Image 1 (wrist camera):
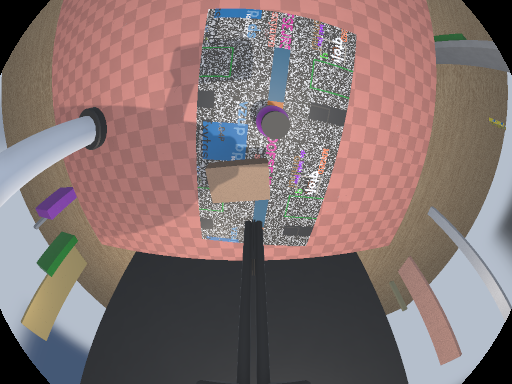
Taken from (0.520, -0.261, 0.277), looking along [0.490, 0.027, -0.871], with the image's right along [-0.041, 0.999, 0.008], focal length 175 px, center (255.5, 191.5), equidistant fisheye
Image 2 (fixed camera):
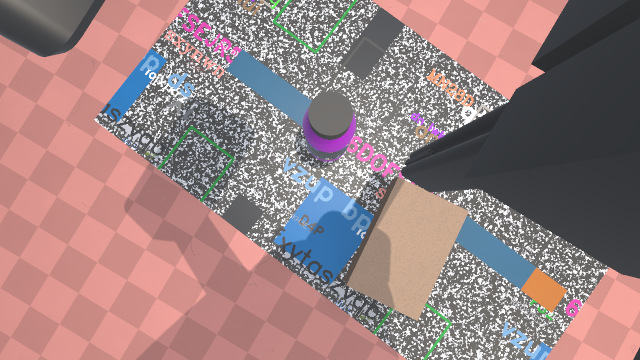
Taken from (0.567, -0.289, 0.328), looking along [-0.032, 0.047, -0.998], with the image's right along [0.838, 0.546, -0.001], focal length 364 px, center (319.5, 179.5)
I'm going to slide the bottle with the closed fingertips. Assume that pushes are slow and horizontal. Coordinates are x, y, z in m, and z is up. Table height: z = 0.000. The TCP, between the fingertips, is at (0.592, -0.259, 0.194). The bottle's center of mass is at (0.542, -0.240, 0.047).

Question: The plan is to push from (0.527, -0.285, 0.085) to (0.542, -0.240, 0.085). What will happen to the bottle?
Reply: It starts to tip over.
